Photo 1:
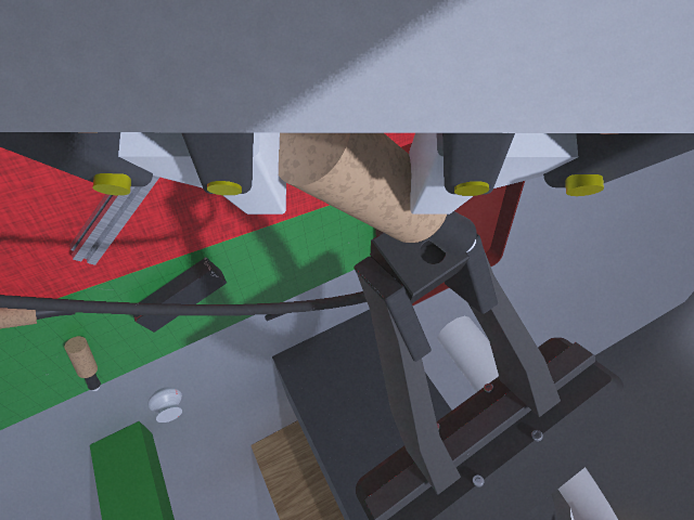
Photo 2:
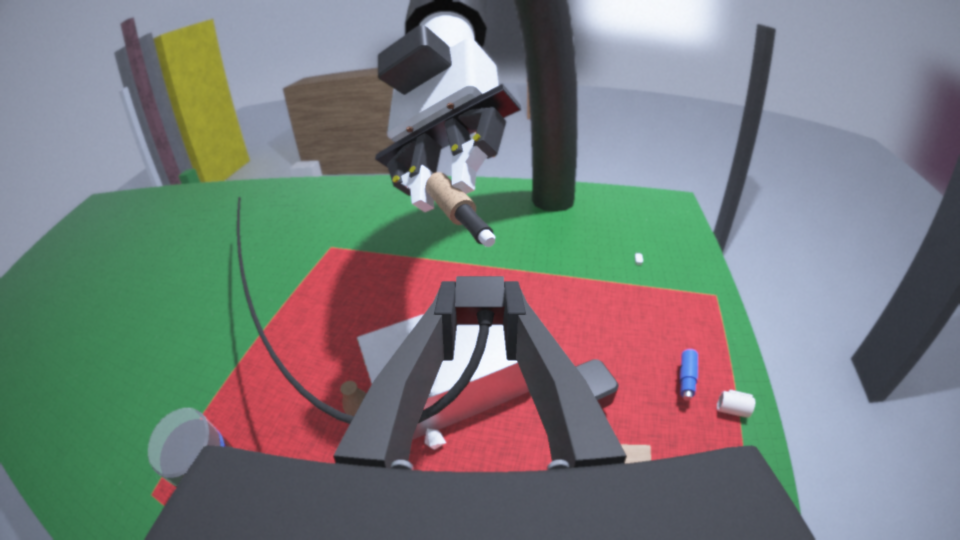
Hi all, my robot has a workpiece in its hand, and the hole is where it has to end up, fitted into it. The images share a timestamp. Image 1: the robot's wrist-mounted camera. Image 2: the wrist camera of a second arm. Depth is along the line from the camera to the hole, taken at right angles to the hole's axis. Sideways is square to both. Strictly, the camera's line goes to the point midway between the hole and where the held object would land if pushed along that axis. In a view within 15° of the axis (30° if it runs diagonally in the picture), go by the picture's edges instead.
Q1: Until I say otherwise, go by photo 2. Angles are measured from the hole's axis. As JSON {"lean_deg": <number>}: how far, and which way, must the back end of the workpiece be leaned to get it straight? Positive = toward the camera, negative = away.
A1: {"lean_deg": 18}

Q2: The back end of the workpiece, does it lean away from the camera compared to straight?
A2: Yes

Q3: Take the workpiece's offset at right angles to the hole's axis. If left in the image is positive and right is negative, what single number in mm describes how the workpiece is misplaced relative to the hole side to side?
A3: -2.7 mm

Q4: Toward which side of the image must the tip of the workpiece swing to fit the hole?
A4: Left

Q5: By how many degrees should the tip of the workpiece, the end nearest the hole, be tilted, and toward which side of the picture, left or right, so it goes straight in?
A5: 28° to the left

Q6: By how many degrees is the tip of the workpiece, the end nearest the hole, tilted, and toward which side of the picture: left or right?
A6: 28° to the right

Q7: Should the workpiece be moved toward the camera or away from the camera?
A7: away from the camera

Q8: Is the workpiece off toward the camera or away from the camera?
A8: toward the camera

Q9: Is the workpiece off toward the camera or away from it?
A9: toward
